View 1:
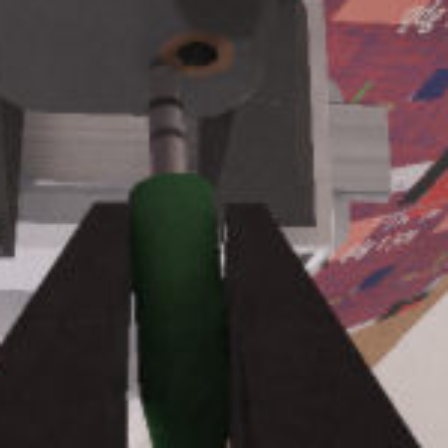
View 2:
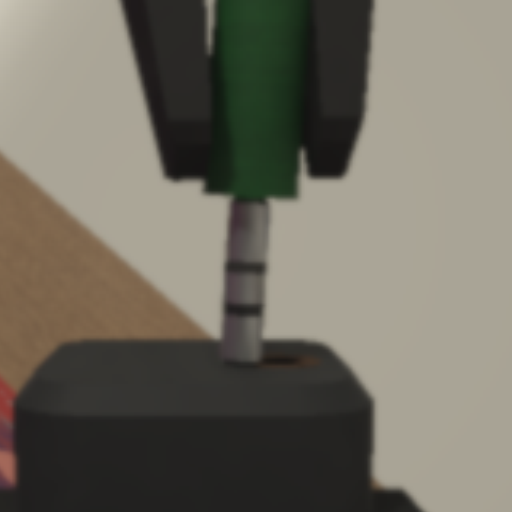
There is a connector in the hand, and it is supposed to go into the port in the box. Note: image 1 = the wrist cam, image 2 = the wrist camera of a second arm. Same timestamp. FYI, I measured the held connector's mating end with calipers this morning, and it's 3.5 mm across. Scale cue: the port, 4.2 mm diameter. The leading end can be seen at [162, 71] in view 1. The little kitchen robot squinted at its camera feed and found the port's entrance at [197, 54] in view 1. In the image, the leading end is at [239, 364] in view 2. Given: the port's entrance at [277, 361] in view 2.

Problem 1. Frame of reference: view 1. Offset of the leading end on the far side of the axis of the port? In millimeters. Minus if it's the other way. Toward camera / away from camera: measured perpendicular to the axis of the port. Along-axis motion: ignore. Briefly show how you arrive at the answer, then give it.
View 1: leading end at [162, 71], port at [197, 54]
View 2: leading end at [239, 364], port at [277, 361]
Let g be the gap along the axis, d the offset away from view 1's camera, and s the offset to the right in view 1
s ≈ -3.5 mm
In view 1 it looks 1.6 mm out along the axis: 0.81 g + 0.59 d + 0.01 s = 1.6
In view 2 it looks -0.3 mm out along the axis: 0.99 g - 0.15 d + 0.02 s = -0.3
Solving: g = 0.2 mm, d = 2.6 mm
Final answer: 2.6
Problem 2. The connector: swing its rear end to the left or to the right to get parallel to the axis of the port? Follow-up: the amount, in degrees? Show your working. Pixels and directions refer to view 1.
Leading end at [162, 71]
30 mm back along its center line: [184, 363]
If it were straight, that would be at [163, 364]
The difference has a component of 21.1 px to the right
At about 11.86 px/mm, that's 21.1 / 11.86 = 1.8 mm
Its rear end leans asin(1.8 / 30) = 3° that way, so its leading end points to the left
Final answer: Left, 3°
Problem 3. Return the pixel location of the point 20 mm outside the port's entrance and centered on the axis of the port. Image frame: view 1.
[202, 238]
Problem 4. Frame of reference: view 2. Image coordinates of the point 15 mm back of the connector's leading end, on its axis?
[250, 184]
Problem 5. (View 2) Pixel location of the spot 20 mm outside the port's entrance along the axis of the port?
[278, 126]
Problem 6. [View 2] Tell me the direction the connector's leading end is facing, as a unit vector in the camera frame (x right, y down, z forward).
[-0.06, 1.00, 0.05]
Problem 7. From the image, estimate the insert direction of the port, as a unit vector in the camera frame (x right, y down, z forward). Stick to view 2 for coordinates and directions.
[0.00, 1.00, 0.05]
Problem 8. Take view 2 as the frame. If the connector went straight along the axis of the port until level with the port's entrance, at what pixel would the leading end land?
[239, 366]
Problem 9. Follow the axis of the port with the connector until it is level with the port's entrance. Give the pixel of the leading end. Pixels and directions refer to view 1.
[162, 69]
